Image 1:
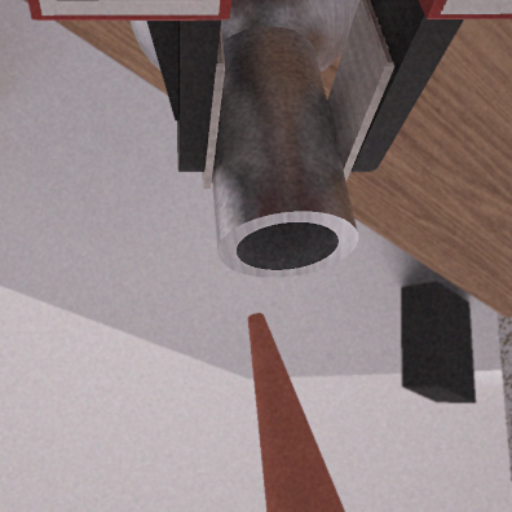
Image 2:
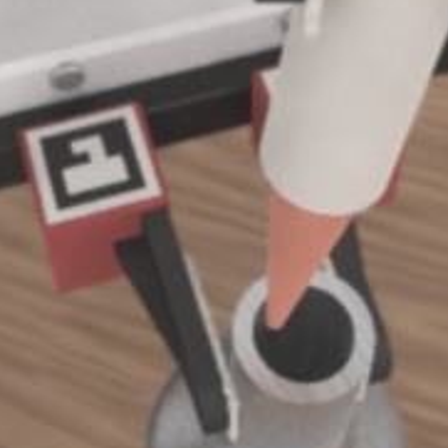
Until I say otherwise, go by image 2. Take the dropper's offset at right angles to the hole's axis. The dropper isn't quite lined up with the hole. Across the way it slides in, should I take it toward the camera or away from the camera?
away
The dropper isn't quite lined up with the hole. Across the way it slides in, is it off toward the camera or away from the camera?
toward
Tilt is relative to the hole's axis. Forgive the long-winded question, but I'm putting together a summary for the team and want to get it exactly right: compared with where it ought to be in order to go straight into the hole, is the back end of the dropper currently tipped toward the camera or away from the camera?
Away
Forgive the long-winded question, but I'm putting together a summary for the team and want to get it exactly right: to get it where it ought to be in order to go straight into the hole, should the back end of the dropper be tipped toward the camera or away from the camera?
Toward
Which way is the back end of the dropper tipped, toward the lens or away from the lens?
Away from the lens
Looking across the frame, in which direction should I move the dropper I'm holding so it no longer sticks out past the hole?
To the right.
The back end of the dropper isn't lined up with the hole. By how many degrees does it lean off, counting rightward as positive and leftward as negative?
+4°
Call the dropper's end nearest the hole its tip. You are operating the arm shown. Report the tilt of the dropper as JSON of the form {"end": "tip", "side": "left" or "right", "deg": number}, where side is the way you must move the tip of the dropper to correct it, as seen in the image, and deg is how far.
{"end": "tip", "side": "right", "deg": 4}
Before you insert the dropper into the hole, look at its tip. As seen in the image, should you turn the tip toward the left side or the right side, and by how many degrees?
The right side, 4 degrees
